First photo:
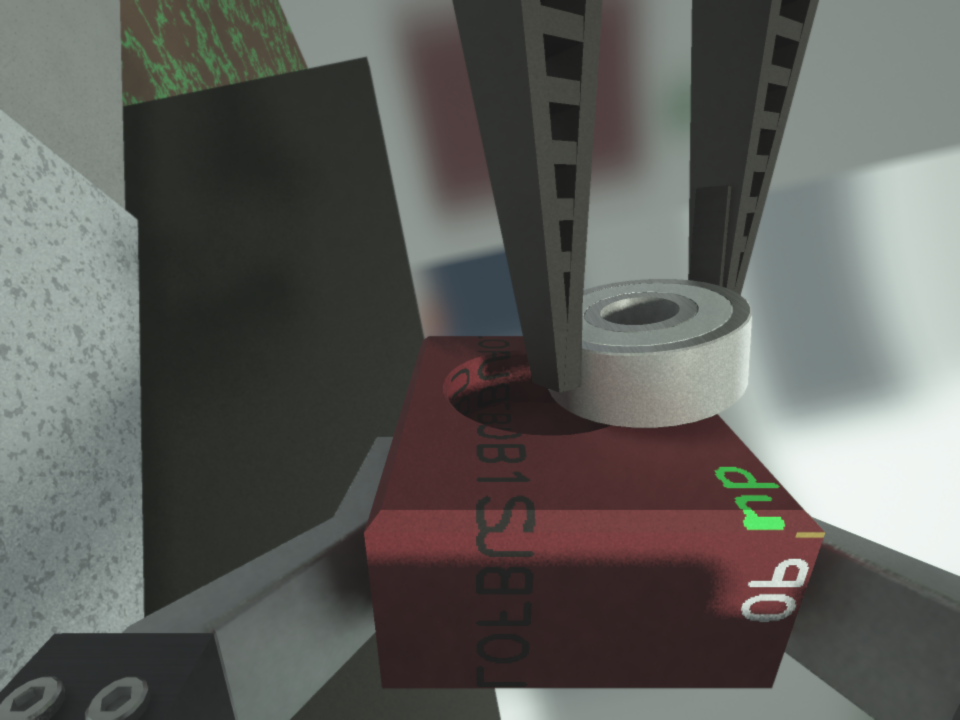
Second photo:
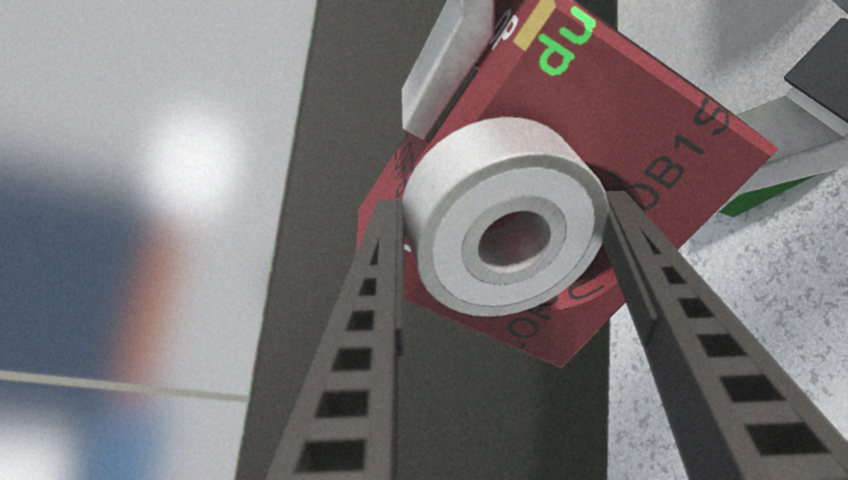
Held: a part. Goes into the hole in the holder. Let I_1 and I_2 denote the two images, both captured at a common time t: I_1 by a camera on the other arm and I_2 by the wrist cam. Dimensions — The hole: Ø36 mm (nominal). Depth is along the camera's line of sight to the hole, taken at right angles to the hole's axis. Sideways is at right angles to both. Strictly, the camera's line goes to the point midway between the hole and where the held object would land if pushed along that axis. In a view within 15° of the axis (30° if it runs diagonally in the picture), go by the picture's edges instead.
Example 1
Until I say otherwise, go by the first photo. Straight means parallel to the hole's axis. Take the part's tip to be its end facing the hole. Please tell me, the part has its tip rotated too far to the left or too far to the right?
Too far to the right.

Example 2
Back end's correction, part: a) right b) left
a

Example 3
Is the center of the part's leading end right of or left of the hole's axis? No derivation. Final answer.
Right

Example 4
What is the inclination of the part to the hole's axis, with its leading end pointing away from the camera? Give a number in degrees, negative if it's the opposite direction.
4.6

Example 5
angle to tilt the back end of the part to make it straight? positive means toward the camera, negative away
-4.6°
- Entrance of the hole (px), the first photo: (538, 385)
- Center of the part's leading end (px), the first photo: (641, 374)
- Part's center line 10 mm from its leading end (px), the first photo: (639, 325)
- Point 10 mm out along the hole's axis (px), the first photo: (540, 337)
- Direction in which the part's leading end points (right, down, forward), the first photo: [0.17, 0.89, 0.42]
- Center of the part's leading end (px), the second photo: (491, 202)
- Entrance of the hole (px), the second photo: (557, 242)
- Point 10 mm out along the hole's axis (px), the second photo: (570, 270)
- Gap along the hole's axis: 3.2 mm
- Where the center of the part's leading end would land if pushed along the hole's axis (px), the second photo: (489, 194)
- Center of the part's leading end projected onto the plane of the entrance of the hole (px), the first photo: (639, 390)
